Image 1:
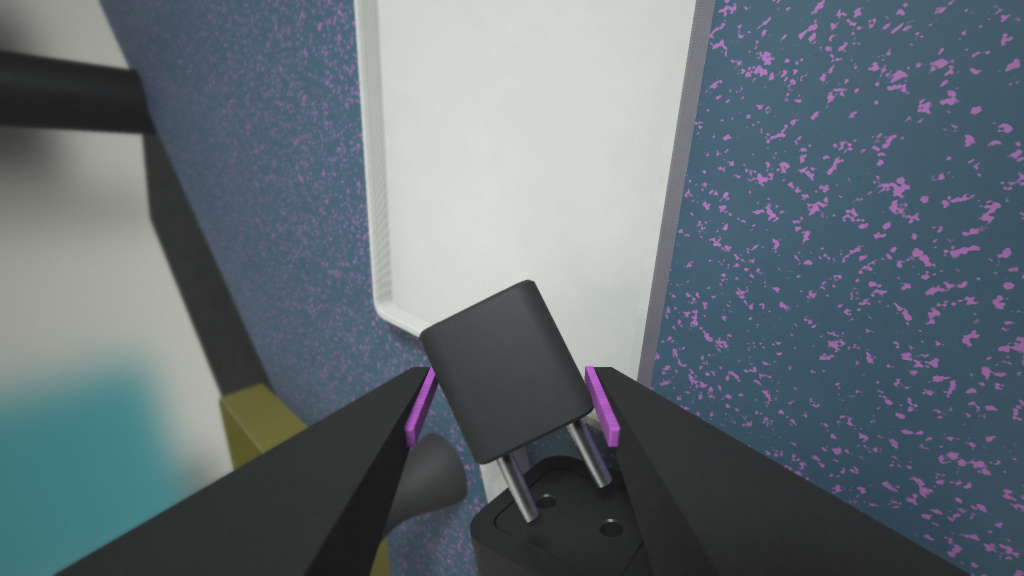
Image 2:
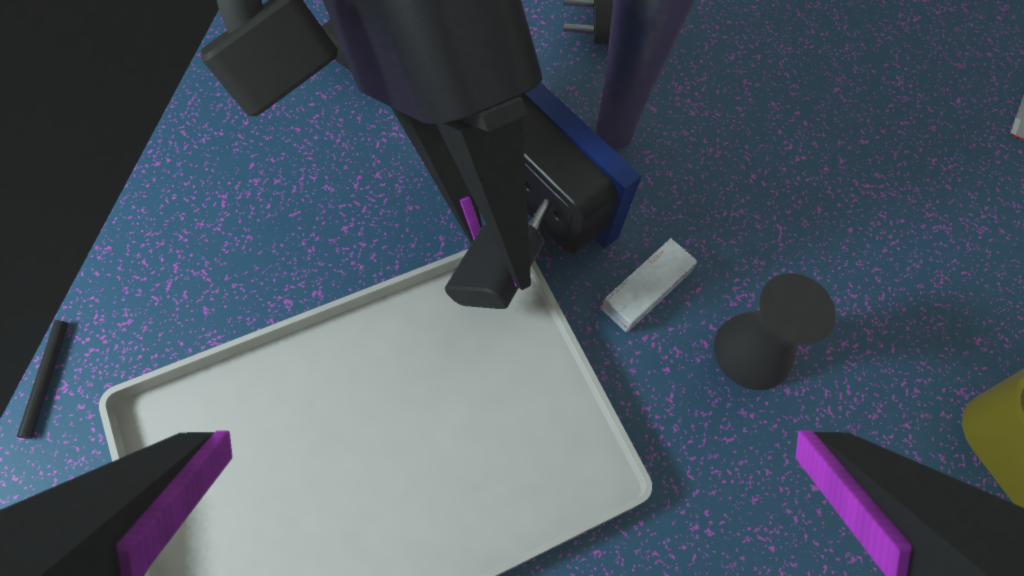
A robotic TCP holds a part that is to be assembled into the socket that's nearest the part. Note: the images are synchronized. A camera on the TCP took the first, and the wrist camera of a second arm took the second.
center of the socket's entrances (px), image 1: (576, 513)
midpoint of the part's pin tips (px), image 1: (568, 501)
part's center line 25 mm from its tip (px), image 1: (522, 404)
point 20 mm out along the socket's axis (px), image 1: (564, 438)
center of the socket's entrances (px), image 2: (542, 201)
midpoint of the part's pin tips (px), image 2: (531, 202)
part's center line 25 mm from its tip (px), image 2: (504, 247)
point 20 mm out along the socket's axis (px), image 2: (507, 226)
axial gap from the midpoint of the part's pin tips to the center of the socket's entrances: 0.0058 m
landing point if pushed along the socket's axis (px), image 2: (541, 195)
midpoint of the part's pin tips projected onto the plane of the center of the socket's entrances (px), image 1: (572, 523)

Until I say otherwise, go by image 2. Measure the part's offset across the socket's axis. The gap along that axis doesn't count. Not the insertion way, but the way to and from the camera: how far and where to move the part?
2.9 mm farther from the camera

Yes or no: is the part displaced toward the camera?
Yes

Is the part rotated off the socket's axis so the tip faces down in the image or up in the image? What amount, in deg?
20° up

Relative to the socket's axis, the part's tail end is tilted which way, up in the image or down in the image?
down

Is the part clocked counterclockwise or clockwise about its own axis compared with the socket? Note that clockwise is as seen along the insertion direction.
counterclockwise

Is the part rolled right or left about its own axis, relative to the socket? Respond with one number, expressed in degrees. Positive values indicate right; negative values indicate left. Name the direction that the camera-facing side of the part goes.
-42

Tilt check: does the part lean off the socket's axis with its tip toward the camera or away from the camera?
away

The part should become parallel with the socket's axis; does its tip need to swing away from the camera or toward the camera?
toward

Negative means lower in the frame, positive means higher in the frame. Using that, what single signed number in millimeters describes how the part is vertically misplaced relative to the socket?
+2.2 mm

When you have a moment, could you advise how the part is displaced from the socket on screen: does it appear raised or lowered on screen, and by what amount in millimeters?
Raised, 2.2 mm

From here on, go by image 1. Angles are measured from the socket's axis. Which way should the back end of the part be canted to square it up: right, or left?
It should be canted right.

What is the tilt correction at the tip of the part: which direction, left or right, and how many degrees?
Left, 17°
